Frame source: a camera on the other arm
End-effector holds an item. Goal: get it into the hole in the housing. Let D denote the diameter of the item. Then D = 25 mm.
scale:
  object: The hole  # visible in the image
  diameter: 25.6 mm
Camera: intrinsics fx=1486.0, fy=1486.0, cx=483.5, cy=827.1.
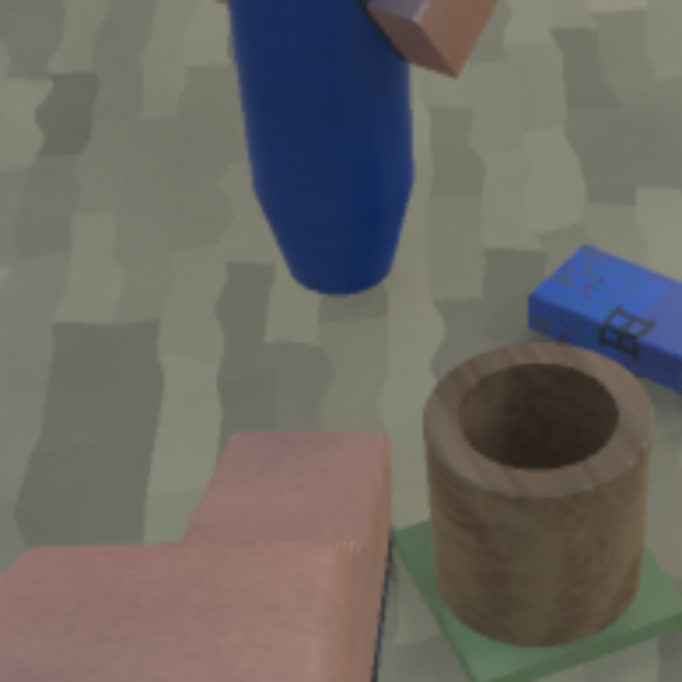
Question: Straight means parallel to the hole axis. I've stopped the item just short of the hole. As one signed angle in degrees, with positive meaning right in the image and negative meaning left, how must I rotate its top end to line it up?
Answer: -2°
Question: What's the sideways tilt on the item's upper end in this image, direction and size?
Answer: Right, 2°
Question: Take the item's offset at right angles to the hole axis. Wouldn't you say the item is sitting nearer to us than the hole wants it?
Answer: No
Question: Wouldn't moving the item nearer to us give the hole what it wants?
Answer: Yes
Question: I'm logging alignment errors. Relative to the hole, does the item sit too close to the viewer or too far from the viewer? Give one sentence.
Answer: It sits too far from the viewer.
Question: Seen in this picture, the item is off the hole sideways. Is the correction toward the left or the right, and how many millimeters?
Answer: Toward the right, 30 mm
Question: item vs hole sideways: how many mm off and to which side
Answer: 30 mm, left
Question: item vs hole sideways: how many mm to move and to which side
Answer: 30 mm, right
